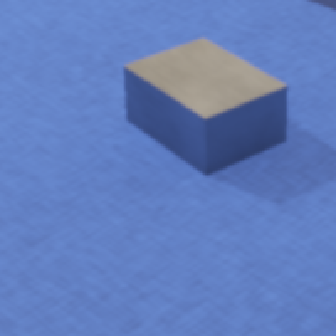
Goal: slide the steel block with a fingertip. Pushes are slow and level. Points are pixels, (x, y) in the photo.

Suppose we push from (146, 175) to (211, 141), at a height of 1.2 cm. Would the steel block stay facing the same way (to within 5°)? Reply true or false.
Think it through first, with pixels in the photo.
In the photo, it goes mostly right.
The center of mass is at (204, 103). Projected to the push's height, it's at (204, 111).
The push's line passes below the center of mass.
Pushing right, below the center of mass, turns it counterclockwise.
Answer: false
